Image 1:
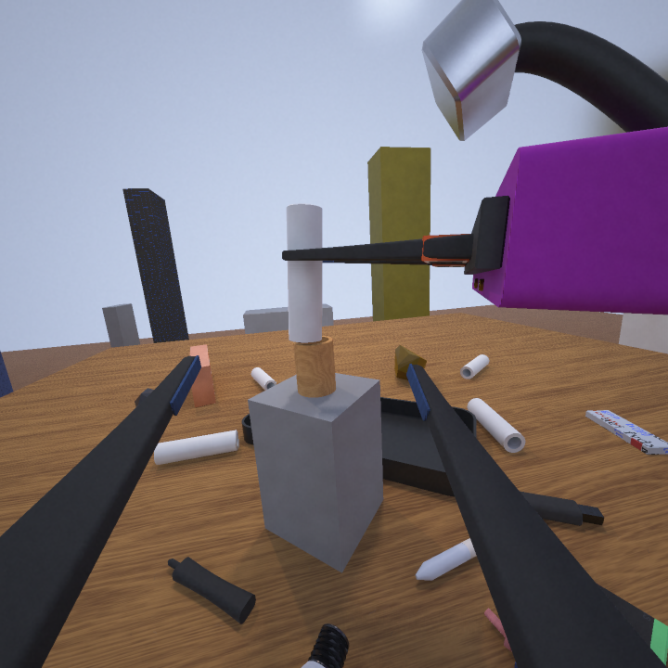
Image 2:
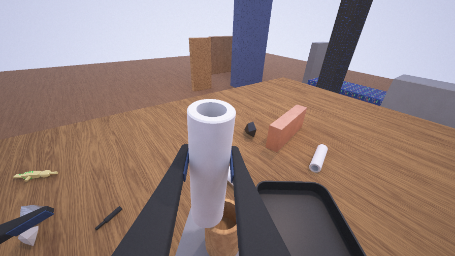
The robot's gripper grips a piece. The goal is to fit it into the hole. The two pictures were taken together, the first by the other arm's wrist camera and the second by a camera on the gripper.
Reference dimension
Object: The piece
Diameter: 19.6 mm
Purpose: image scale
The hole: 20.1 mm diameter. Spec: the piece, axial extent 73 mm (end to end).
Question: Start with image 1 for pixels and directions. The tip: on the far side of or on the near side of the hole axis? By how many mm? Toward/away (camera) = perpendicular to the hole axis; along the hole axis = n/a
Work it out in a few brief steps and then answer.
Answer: Image 1: tip at [305, 338], hole at [313, 340]
Image 2: tip at [207, 212], hole at [223, 214]
Let g be the gap along the axis, d the offset away from image 1's camera, and s the offset to the right in image 1
s ≈ -4.5 mm
In image 1 it looks 1.1 mm out along the axis: 0.97 g + 0.23 d = 1.1
In image 2 it looks -10.2 mm across the axis (right is positive): 0.84 d + 0.54 s = -10.2
Solving: g = 3.3 mm, d = -9.2 mm
Final answer: near side, 9.2 mm
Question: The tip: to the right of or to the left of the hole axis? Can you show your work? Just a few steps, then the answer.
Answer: Tip at [305, 338], hole at [313, 340]
Gap along the axis ≈ 3.3 mm
Pushed straight in, it lands at [306, 344]
Its miss has a component of 7.4 px left
Scale that way ≈ 1.64 px/mm
Offset = 7.4 / 1.64 = 4.5 mm
Final answer: left
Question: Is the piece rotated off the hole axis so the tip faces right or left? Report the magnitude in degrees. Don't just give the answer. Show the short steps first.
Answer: Tip at [305, 338]
50 mm back along its center line: [304, 251]
If it were straight, that would be at [298, 251]
The difference has a component of 6.6 px right
At about 1.8 px/mm, that's 6.6 / 1.8 = 3.7 mm
Its top leans asin(3.7 / 50) = 4° that way, so its tip points left
Final answer: left, 4 deg
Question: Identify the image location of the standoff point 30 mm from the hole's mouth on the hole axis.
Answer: [309, 292]
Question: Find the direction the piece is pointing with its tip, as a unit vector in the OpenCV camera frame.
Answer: [-0.01, 0.98, 0.20]
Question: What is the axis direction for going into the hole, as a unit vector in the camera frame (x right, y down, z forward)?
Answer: [0.06, 0.97, 0.21]
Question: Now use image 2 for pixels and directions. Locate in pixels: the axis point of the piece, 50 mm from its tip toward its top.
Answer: [209, 152]
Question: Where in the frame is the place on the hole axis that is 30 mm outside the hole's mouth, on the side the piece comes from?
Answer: [225, 181]
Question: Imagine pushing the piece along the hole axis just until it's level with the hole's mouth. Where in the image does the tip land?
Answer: [207, 215]
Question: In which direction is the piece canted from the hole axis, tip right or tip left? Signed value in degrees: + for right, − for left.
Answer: -3
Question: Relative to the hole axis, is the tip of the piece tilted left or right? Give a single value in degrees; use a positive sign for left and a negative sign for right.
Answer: 3
